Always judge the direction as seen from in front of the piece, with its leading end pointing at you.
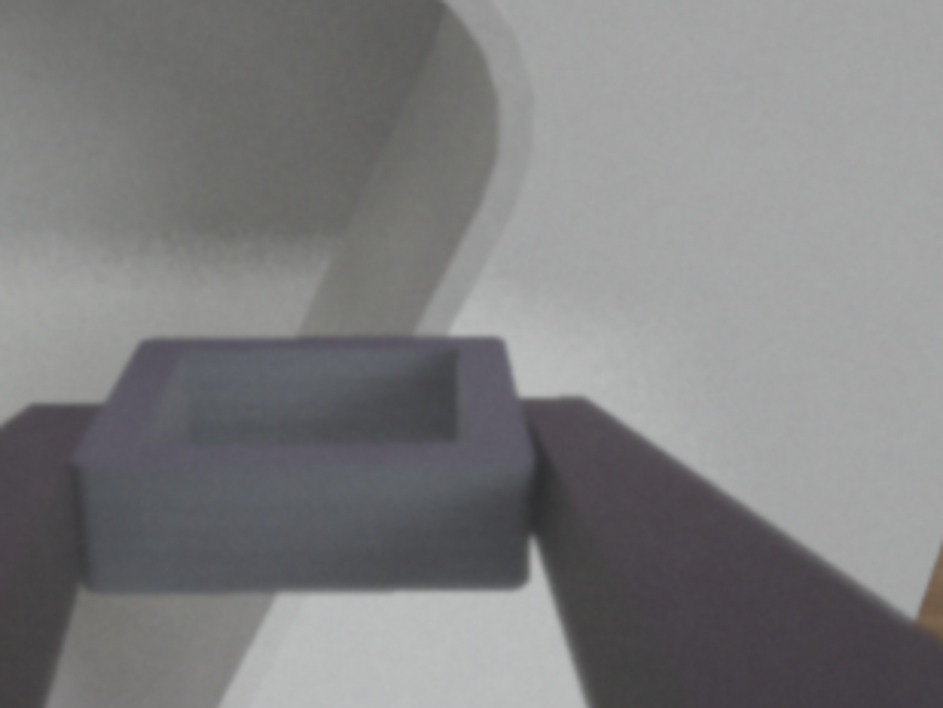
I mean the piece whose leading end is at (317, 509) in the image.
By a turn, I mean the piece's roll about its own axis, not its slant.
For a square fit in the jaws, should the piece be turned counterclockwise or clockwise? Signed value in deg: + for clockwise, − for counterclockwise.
3
